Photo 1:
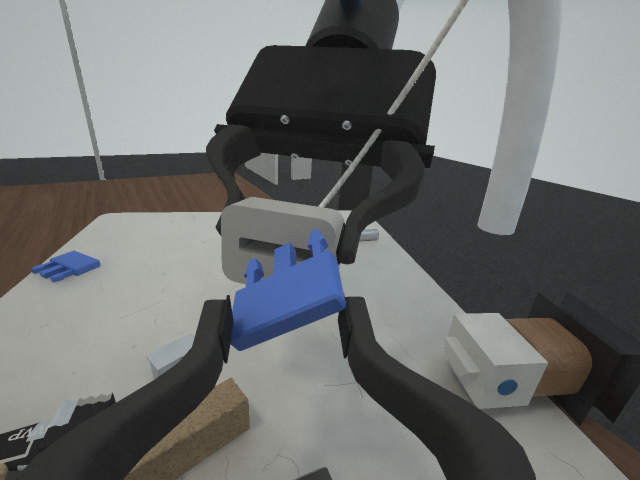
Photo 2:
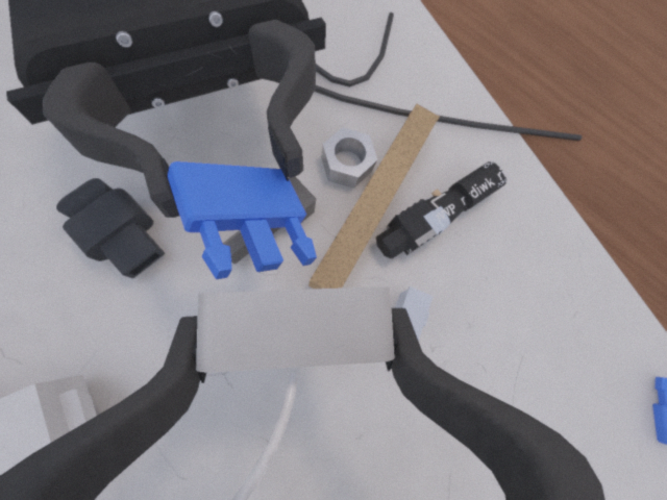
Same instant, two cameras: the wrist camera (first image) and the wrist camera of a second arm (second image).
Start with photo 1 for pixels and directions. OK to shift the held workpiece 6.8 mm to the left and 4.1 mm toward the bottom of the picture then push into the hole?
Not yet. Tilt the held workpiece's tail end 19.5° to the left and 18.2° toward the top of the picture, pivoting on its leading end. Twist it 30.5° clockwise, as seen from its tail end. Then make that move, and push it straight in.

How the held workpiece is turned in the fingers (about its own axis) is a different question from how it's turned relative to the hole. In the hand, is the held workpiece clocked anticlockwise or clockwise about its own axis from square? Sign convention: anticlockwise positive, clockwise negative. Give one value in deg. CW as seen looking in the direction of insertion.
30.5
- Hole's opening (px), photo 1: (277, 250)
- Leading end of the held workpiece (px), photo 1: (285, 249)
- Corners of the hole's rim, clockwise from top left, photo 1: (238, 236), (319, 251), (317, 265), (238, 250)
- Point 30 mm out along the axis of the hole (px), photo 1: (244, 279)
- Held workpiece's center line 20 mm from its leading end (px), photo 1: (285, 283)
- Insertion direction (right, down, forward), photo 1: [0.27, -0.30, 0.92]
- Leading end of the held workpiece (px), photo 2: (270, 267)
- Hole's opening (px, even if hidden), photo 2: (292, 292)
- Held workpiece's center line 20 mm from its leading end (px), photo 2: (249, 215)
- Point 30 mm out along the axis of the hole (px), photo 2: (291, 200)
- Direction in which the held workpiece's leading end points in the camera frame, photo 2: [0.42, 0.83, -0.37]
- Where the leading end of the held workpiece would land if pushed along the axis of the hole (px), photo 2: (271, 292)
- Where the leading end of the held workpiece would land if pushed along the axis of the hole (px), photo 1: (291, 243)

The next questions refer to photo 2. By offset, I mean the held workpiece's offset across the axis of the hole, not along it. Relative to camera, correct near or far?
Far
